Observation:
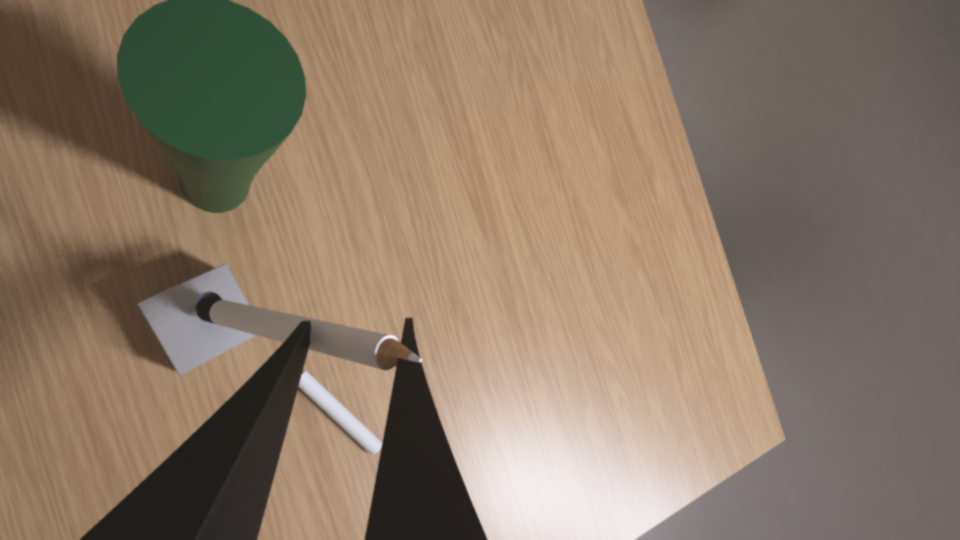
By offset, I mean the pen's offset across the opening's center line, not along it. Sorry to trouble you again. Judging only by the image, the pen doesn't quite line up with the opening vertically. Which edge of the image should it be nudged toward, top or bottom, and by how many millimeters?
Top, 2.8 mm
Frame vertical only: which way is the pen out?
Toward the bottom
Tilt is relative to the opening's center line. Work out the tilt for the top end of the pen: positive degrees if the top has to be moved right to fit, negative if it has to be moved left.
-26°
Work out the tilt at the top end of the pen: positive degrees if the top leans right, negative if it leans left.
+26°
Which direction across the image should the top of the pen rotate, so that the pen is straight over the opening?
Left
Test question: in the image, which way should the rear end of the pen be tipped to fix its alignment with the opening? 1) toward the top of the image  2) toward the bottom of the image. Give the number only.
1
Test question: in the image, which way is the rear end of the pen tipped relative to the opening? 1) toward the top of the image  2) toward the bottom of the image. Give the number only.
2
